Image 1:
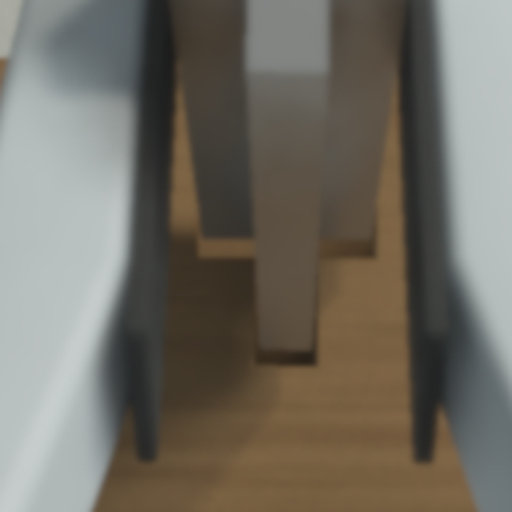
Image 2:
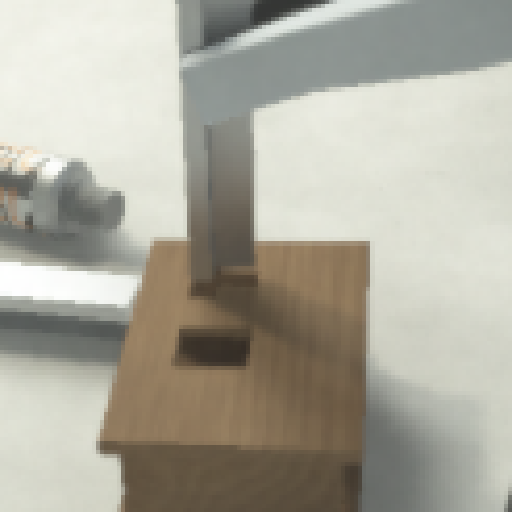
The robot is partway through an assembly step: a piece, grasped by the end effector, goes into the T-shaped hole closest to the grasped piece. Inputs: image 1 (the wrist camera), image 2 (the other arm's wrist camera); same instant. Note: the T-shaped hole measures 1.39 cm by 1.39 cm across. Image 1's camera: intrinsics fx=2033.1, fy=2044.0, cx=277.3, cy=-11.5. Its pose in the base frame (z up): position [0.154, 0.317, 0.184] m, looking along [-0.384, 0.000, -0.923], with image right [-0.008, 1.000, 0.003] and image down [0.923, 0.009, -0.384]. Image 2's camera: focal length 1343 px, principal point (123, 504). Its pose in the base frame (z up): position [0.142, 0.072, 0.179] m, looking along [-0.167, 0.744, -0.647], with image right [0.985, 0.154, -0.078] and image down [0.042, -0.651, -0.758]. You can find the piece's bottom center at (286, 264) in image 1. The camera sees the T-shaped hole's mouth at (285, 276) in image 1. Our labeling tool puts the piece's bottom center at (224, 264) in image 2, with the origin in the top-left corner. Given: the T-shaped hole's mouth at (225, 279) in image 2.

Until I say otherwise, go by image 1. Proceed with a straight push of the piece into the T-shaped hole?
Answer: Yes. It's lined up and straight, so push it straight in.

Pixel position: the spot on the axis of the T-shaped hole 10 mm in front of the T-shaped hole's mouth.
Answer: (286, 242)

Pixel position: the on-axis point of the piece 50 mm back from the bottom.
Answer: (287, 20)

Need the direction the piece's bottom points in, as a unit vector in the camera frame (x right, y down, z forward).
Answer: [0.00, 0.38, 0.92]

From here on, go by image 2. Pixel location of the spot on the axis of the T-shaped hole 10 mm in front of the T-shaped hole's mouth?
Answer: (223, 237)

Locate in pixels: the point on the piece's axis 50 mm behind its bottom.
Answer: (217, 29)

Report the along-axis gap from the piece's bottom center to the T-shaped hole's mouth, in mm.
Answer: 4 mm

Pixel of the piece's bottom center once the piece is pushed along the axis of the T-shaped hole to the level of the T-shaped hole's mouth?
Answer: (225, 279)

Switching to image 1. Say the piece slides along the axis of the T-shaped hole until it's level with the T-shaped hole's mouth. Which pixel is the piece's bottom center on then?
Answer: (286, 277)
